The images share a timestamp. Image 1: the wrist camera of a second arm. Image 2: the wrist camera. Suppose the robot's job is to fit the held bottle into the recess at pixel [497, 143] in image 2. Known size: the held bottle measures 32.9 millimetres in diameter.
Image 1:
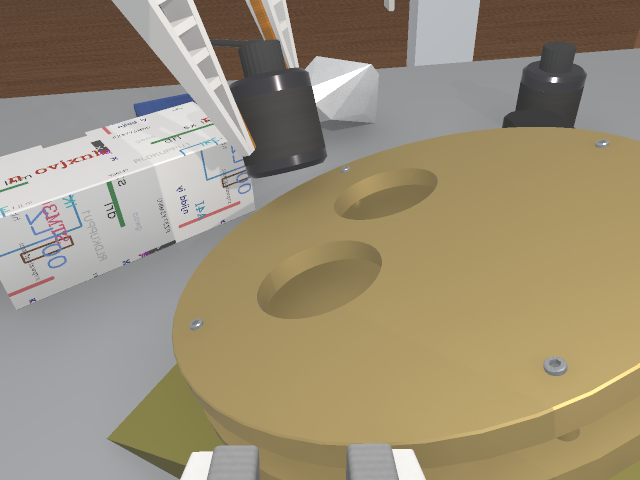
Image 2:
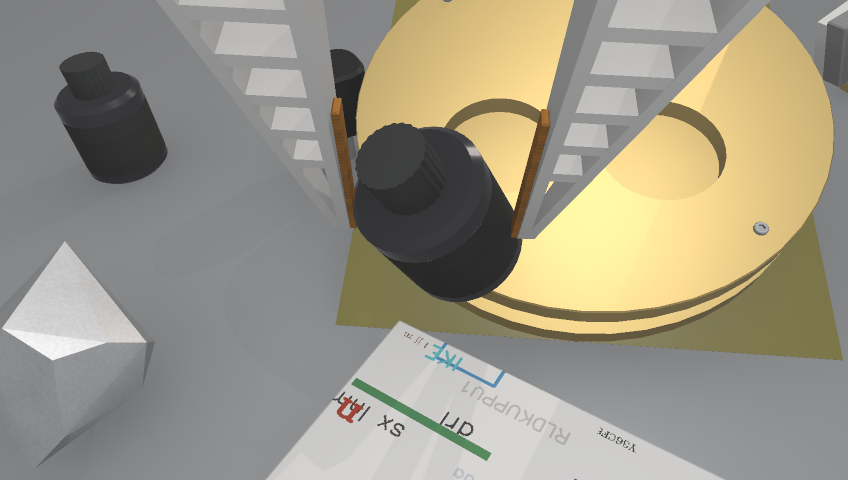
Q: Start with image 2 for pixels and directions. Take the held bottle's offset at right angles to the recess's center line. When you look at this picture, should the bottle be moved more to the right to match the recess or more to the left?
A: right
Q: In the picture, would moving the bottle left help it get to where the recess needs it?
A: No
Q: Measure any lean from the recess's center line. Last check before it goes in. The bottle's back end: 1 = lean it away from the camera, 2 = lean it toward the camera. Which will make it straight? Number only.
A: 1
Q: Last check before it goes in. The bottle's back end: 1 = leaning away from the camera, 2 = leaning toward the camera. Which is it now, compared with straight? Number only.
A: 2
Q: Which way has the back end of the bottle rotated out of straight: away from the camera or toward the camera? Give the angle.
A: Toward the camera, 2°
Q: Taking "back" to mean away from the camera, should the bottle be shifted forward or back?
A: back
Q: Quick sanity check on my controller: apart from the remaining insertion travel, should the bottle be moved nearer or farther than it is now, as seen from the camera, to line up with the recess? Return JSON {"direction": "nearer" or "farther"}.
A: {"direction": "farther"}
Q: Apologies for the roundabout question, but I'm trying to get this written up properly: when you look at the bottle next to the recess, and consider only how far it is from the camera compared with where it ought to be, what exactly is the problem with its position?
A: It's too close to the camera
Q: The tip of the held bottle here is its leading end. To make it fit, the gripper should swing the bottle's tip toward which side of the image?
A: Left
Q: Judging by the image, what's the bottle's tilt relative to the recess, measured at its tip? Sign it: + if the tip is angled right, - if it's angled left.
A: 17°
